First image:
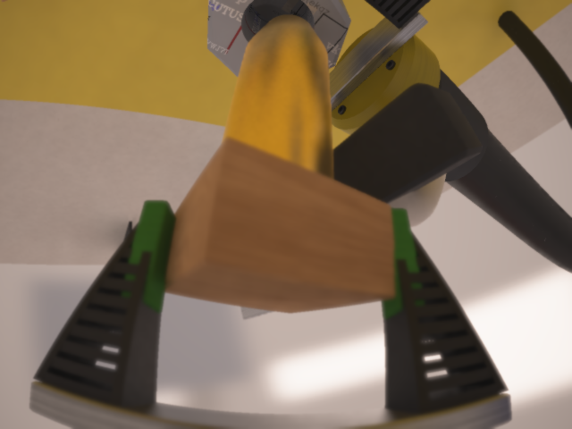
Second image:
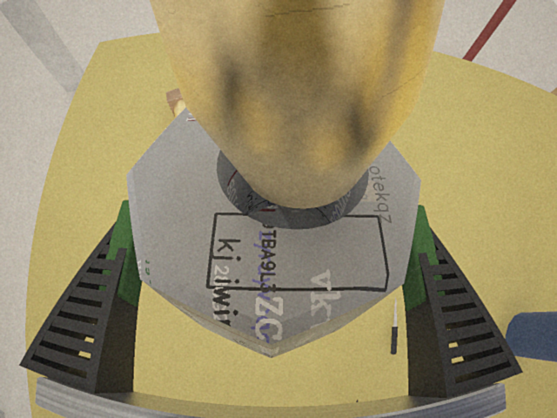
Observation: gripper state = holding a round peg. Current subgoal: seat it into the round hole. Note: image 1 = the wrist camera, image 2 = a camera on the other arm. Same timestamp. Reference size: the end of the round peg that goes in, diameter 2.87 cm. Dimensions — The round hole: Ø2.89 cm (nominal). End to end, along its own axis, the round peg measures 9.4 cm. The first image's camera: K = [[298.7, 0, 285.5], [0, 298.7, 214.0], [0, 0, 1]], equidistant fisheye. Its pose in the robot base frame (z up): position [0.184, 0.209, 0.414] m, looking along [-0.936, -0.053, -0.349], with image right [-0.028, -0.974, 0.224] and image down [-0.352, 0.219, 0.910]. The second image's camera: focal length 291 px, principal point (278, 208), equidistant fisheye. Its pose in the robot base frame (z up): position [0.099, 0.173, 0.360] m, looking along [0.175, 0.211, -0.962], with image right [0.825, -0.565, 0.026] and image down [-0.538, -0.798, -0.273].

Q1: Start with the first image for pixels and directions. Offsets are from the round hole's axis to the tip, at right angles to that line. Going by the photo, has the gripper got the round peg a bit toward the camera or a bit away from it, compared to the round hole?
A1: A bit away from the camera, 1.6 mm.
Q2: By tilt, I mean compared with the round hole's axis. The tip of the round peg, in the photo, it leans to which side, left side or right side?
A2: right
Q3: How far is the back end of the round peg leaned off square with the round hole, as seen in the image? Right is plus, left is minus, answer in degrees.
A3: -3°
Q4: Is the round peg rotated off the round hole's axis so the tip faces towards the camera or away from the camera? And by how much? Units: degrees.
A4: 5 deg towards
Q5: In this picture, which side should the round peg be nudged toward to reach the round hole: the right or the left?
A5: It should be nudged toward the left.
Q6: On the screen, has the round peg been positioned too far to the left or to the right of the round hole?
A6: It has been positioned too far to the right.
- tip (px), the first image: (288, 35)
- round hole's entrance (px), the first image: (277, 25)
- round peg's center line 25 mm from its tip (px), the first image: (284, 74)
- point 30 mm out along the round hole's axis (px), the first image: (274, 62)
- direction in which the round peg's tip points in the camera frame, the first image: [0.06, -0.91, 0.42]
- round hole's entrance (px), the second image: (293, 160)
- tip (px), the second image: (301, 157)
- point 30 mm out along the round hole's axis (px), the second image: (308, 0)
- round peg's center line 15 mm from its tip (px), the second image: (300, 78)
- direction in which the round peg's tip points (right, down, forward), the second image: [0.07, 0.52, 0.85]
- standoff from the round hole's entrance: 6.1 mm
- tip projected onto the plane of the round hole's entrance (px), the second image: (298, 180)
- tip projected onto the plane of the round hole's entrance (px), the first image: (288, 29)
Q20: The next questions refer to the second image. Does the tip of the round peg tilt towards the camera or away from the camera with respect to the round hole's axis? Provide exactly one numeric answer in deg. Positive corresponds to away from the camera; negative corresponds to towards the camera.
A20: 1
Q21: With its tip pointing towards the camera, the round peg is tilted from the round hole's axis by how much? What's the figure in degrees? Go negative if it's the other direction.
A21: -1
